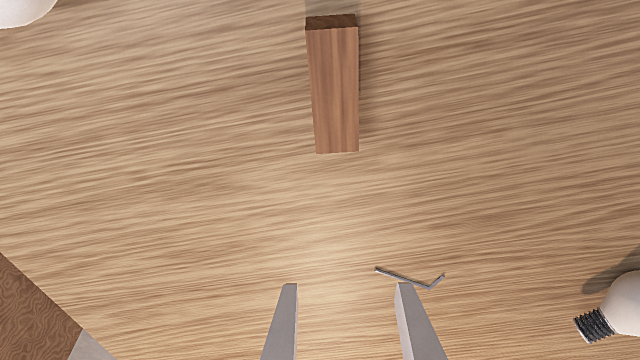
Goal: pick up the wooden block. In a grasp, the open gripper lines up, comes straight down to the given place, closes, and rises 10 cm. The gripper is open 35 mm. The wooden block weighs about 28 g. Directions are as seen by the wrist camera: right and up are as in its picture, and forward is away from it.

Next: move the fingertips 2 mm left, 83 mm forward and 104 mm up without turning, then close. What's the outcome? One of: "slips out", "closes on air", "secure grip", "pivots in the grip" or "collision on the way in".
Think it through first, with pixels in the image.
Open fingertips: (302, 66) and (364, 66)
Their height above the table: 11 mm
Way in: clear.
The fingers overlap it by 11 mm from their tips.
Width at the pads: 27 mm
Once gripped, the pads press on it head-on.
Weight: about 28 g
Center of mass: (334, 88), 13 mm horizontally from the middle of where it's gripped
The pads can hold that.
Answer: secure grip
